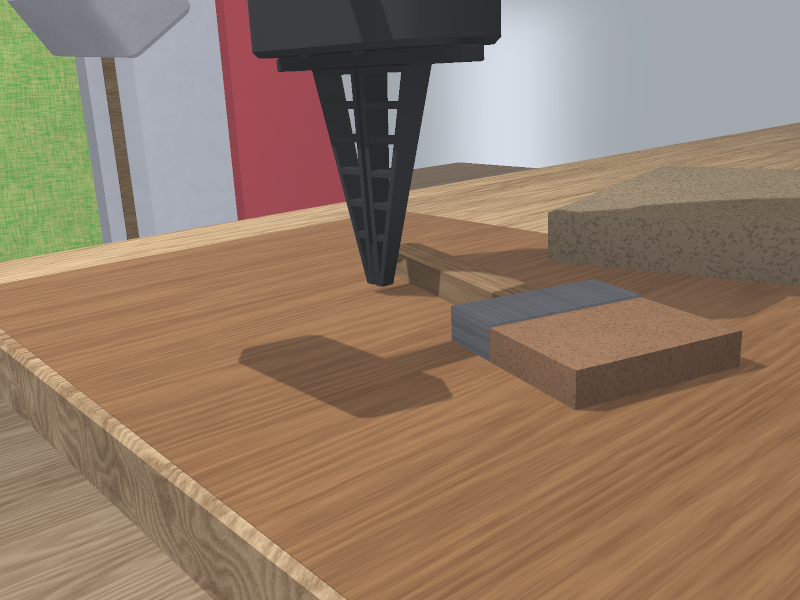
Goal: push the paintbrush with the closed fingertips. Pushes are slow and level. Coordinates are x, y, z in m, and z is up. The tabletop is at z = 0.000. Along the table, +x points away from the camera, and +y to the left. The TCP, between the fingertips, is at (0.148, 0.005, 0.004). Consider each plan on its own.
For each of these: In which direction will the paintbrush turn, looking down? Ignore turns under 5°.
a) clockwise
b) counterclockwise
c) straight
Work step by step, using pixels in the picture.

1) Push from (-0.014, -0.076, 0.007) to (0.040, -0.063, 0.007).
Center of mass: (532, 312)
Path: (700, 429) to (594, 353)
The line of the push goes through the center of mass.
That leaves almost no lever to turn it.
Answer: c

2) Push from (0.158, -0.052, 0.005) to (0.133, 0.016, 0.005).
Center of mass: (532, 312)
Path: (507, 270) to (353, 291)
Looking along the push, its line passes 0.064 m right of the center of mass.
Pushing on the right turns it counterclockwise.
Answer: b

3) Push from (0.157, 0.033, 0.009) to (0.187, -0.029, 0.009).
Center of mass: (532, 312)
Path: (319, 270) to (453, 250)
Looking along the push, its line passes 0.098 m left of the center of mass.
Pushing on the left turns it clockwise.
Answer: a
